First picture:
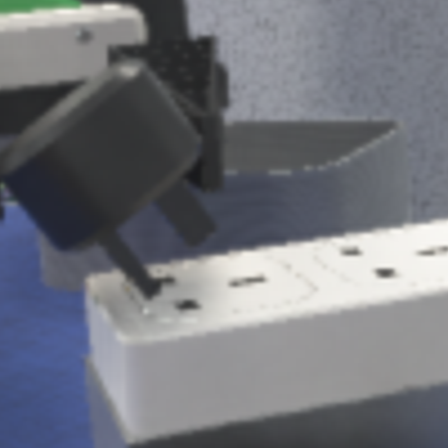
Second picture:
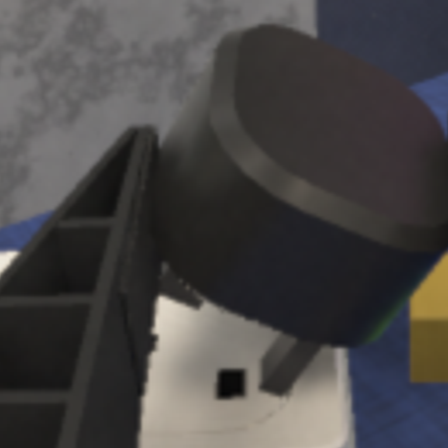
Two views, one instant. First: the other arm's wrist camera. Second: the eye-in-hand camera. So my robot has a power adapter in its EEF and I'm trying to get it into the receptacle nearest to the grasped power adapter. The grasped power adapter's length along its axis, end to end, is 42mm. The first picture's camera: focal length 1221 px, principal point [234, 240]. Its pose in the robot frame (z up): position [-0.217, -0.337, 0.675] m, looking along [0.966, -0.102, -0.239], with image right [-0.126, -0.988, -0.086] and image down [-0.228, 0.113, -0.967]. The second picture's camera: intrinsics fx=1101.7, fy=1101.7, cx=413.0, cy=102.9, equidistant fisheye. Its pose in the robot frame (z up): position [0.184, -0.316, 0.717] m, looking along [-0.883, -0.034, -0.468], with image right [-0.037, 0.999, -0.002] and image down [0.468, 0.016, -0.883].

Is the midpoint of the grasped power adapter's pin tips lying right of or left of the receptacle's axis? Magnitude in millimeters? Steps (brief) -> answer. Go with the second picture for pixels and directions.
Bottom at [217, 311], receptacle at [175, 341]
Gap along the axis ≈ 7.1 mm
Pushed straight in, it lands at [222, 345]
Its miss has a component of 45.5 px right
Scale that way ≈ 6.03 px/mm
Offset = 45.5 / 6.03 = 7.5 mm
Final answer: Right, 7.5 mm

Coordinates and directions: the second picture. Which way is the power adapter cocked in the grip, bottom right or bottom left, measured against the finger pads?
Left

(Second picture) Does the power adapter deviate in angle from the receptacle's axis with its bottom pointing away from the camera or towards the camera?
Away

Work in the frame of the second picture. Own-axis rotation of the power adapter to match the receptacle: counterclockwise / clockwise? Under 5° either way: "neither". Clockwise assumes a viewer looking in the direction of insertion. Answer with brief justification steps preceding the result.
Across its bottom, its midline runs from [152, 286] to [281, 335]
Matched to the receptacle, that would run from [152, 286] to [281, 335]
So it's rolled about 0°
Final answer: neither

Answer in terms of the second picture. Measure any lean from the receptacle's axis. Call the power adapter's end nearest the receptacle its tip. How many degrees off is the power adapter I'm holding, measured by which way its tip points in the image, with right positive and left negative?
-30°

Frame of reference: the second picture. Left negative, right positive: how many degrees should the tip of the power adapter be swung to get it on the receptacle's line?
30°

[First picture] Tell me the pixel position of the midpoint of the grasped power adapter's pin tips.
[178, 259]

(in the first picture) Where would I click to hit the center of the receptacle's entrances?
[216, 286]

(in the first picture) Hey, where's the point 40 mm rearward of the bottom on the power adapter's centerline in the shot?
[67, 118]

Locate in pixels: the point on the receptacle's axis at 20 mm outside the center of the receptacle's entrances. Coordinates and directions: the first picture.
[208, 200]

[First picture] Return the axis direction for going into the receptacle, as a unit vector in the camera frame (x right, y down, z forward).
[0.09, 0.97, 0.24]

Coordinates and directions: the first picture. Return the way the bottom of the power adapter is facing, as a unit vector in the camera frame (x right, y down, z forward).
[0.59, 0.77, 0.24]

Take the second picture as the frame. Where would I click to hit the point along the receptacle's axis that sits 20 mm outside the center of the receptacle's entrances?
[160, 243]

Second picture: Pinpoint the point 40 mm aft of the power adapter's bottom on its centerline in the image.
[339, 131]

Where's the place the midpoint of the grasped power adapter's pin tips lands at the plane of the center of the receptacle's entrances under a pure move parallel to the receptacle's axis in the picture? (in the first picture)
[181, 289]
